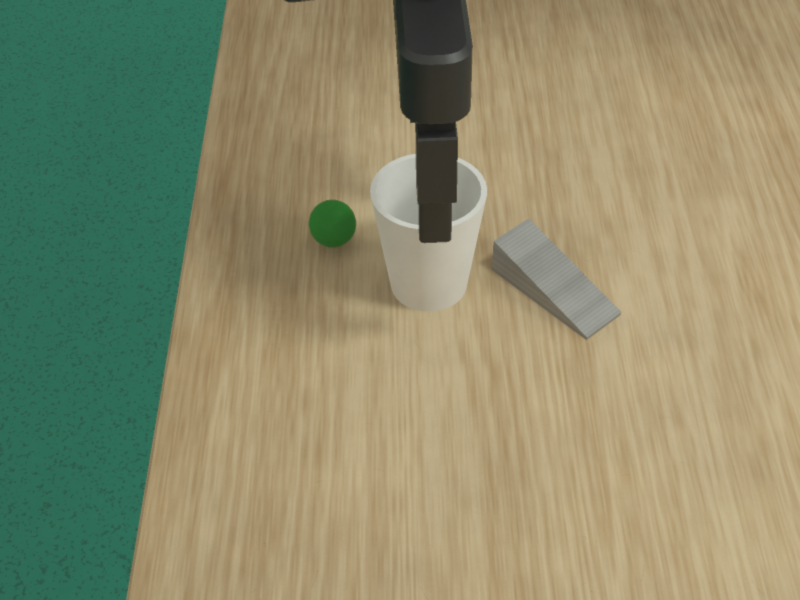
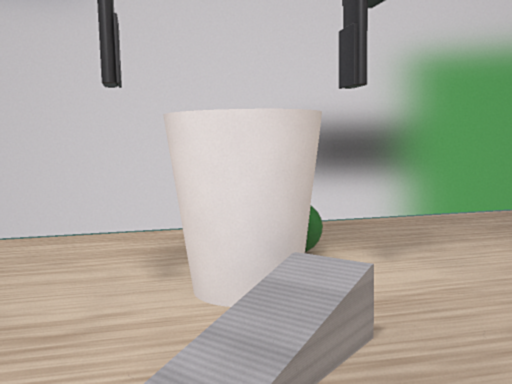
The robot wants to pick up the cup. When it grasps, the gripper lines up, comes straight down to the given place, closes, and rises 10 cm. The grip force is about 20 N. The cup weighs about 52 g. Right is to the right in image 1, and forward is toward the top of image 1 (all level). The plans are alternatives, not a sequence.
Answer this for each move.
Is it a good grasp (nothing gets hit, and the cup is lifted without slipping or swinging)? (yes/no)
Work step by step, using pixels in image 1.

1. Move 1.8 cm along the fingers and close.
Open fingertips: [424, 145] and [434, 257]
Their height above the table: 7.5 cm
Way in: clear.
The fingers overlap it by 0.6 cm from their tips.
Width at the pads: 6.9 cm
Once gripped, the pads press on it head-on.
Weight: about 52 g
Center of mass: [428, 241], 0.2 cm horizontally from the middle of where it's gripped
The pads can hold that.
Answer: yes

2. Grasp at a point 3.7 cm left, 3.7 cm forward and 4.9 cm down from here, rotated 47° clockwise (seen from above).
Open fingertips: [313, 237] and [425, 161]
Their height above the table: 4.4 cm
Way in: clear.
Between the pads: nothing. They close 0.7 cm to the side of it.
Answer: no
